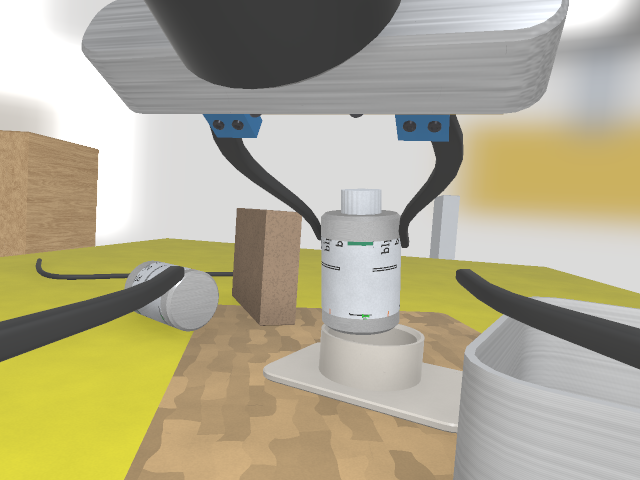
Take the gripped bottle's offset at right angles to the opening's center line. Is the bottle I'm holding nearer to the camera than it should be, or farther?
It's farther than it should be.
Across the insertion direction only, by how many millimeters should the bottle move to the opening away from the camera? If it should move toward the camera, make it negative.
-4 mm
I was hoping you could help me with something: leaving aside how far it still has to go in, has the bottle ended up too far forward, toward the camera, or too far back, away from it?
back
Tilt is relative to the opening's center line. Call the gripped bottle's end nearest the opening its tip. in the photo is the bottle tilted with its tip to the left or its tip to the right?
right
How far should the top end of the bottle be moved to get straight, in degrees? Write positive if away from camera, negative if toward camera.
+6.4°
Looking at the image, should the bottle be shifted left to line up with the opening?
No
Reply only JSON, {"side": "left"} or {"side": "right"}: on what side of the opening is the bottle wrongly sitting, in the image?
{"side": "left"}
